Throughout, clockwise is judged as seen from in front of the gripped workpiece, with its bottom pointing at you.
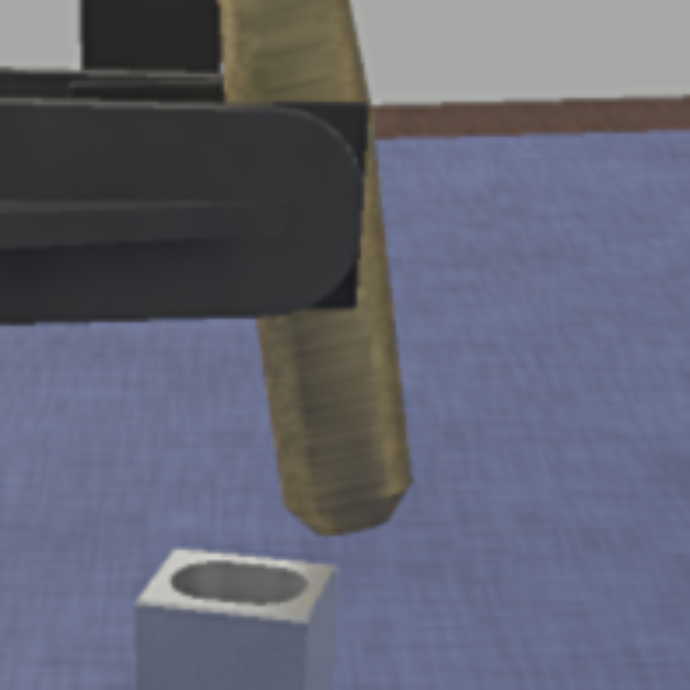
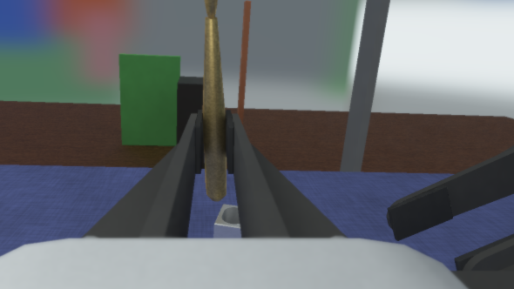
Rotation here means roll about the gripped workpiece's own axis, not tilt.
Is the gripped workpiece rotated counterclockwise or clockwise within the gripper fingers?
Clockwise
